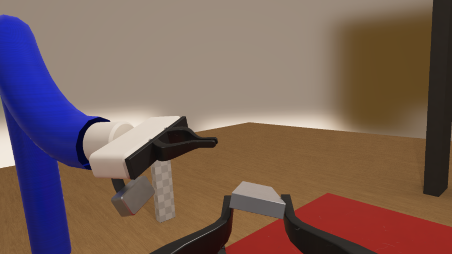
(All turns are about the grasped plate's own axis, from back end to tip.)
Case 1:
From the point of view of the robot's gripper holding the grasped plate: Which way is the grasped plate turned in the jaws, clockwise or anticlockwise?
Clockwise
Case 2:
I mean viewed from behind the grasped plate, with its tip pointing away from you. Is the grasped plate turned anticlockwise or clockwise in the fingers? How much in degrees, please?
Clockwise, 12.8 degrees
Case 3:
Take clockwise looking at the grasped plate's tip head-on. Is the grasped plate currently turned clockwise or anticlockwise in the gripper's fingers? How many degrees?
Anticlockwise, 12.8 degrees
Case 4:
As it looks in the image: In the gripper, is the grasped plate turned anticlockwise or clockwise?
Clockwise
